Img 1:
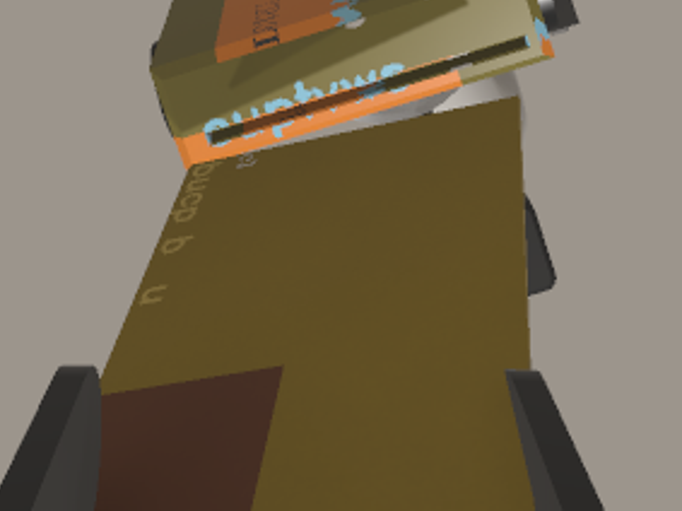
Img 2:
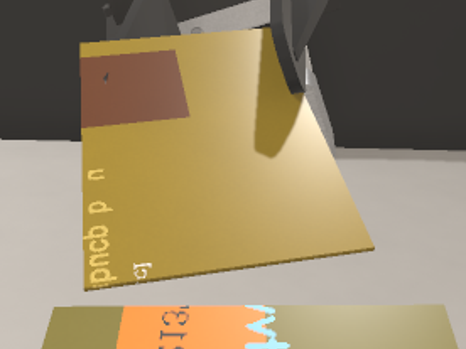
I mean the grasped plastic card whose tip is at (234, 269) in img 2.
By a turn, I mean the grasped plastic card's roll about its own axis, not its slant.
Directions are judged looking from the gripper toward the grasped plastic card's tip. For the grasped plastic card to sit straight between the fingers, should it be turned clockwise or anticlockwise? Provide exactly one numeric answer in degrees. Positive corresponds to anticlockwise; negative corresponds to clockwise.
-20

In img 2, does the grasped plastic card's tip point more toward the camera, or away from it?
toward
